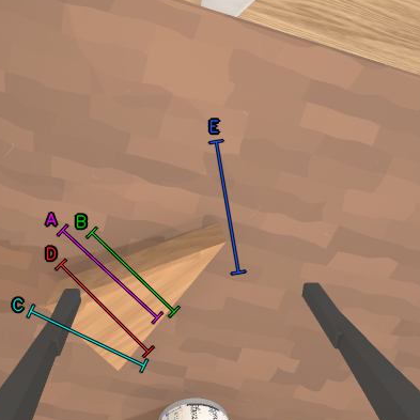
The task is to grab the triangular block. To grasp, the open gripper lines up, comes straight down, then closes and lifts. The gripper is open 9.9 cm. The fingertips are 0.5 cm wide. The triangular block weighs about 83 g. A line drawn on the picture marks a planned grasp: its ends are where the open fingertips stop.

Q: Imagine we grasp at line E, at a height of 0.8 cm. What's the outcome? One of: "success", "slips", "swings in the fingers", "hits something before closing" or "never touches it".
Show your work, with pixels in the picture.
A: Open fingertips: [216, 141] and [238, 272]
Way in: clear.
Between the pads: nothing. They close 0.4 cm to the side of it.
Answer: never touches it
